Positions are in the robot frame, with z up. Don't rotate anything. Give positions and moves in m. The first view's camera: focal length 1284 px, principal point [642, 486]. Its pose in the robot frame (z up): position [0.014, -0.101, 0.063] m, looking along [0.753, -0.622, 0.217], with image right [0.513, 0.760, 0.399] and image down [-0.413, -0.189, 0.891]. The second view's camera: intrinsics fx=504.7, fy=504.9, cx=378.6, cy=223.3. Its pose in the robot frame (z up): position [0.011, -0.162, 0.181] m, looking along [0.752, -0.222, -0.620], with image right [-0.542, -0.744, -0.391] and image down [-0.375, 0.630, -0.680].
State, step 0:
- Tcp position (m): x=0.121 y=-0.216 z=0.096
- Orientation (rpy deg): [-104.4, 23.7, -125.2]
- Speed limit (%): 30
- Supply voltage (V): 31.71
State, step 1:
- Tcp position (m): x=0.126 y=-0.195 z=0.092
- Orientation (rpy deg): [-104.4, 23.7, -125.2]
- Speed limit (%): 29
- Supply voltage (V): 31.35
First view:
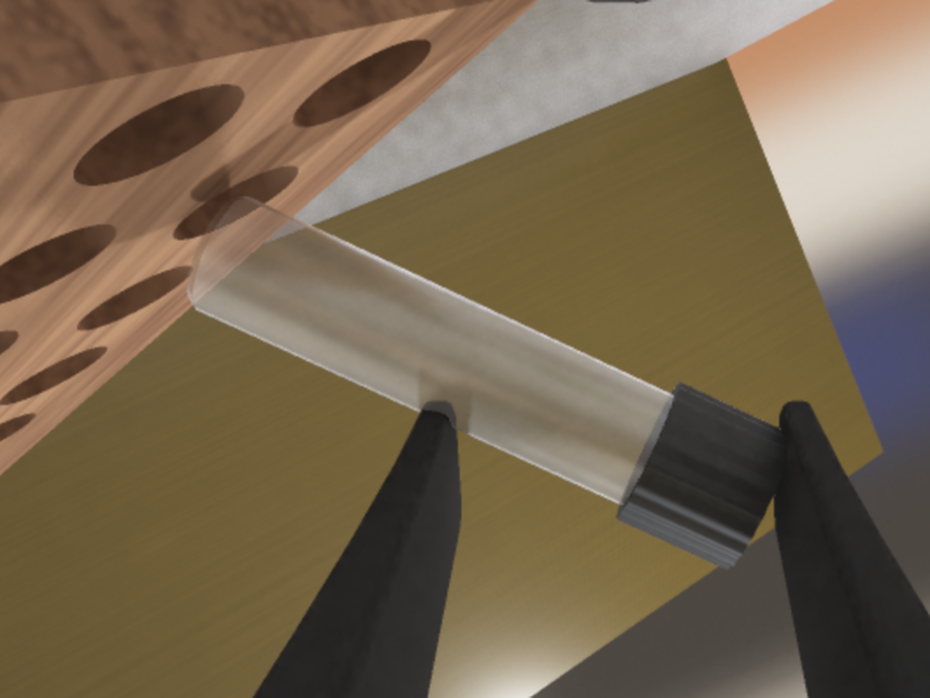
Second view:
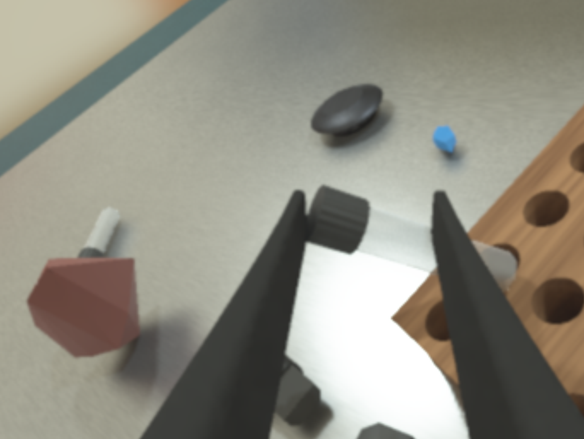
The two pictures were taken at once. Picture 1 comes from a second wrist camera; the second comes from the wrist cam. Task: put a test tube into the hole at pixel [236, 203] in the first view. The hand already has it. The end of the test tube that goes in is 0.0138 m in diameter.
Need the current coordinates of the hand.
x=0.126 y=-0.195 z=0.092
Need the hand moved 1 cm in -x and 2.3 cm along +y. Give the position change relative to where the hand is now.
x=-0.010 y=0.023 z=0.000
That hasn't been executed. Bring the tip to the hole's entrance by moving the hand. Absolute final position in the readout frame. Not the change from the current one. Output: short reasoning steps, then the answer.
Now at x=0.126 y=-0.195 z=0.092
Move by x=0.009 y=-0.004 z=-0.004
x: 0.126 + 0.009 = 0.135
y: -0.195 - 0.004 = -0.199
z: 0.092 - 0.004 = 0.088
Answer: x=0.135 y=-0.199 z=0.088
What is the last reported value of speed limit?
29%
